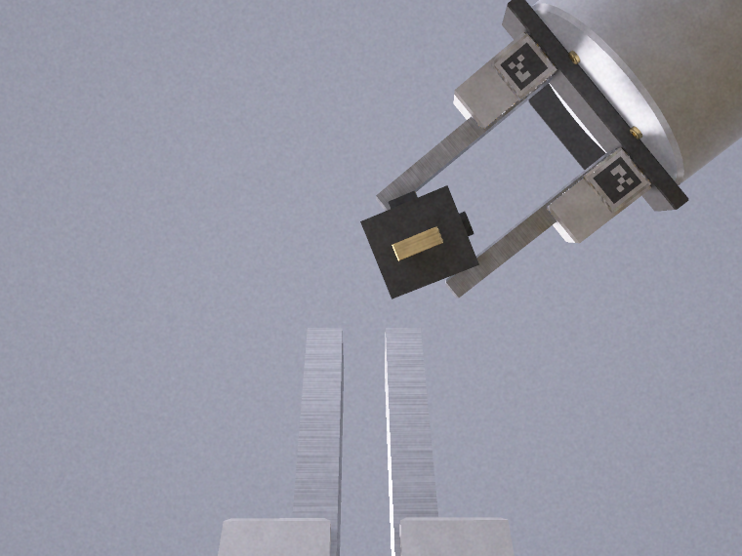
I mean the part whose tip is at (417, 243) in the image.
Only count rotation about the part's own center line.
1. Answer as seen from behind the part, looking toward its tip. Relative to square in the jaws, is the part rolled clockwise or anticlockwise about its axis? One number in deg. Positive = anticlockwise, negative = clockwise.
17
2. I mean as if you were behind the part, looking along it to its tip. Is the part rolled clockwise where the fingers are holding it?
no
